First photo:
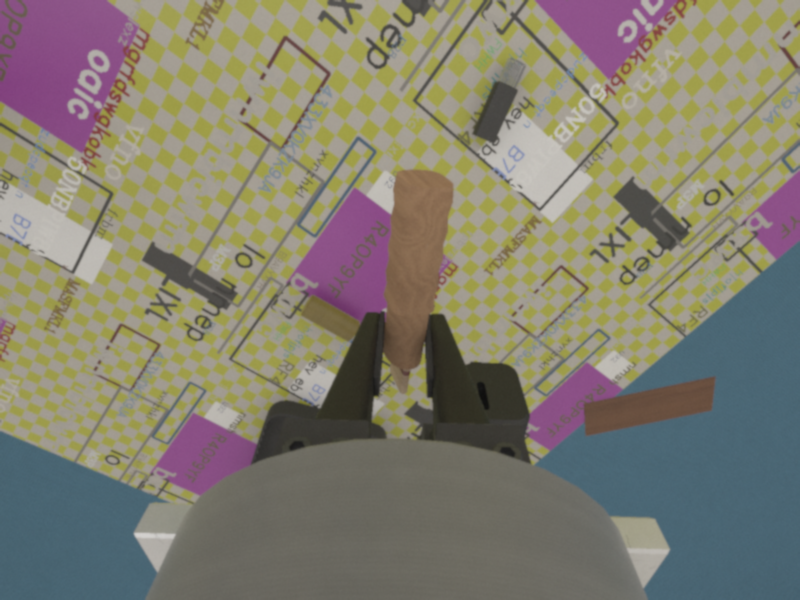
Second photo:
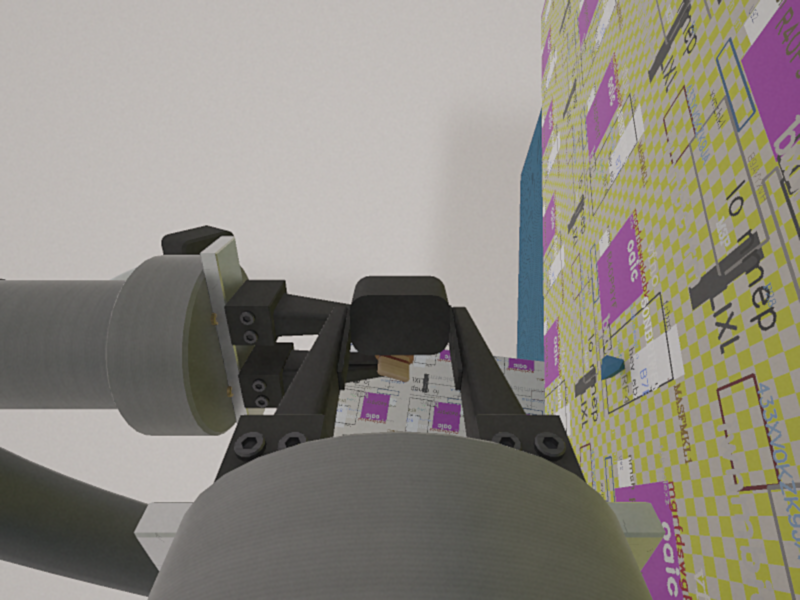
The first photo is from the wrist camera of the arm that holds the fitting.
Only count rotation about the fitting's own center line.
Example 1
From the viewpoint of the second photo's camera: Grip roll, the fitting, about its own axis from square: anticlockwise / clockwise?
Clockwise

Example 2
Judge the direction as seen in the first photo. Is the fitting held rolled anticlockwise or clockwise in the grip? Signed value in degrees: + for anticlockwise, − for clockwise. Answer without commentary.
+21

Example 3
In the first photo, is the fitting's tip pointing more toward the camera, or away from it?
Away
